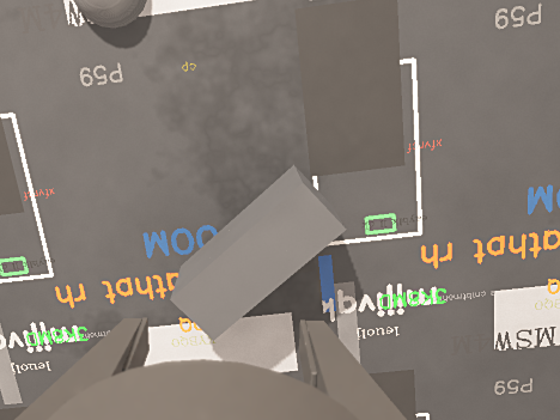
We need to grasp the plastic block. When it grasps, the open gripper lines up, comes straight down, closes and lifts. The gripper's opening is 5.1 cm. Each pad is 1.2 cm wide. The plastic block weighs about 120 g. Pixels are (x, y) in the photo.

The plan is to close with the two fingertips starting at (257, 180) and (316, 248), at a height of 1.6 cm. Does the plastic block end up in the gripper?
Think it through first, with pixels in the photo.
Way in: clear.
The fingers overlap it by 3.0 cm from their tips.
Width at the pads: 3.2 cm
Once gripped, the pads press on it head-on.
Weight: about 120 g
Center of mass: (255, 249), 2.5 cm horizontally from the middle of where it's gripped
The pads can hold that.
Answer: Yes
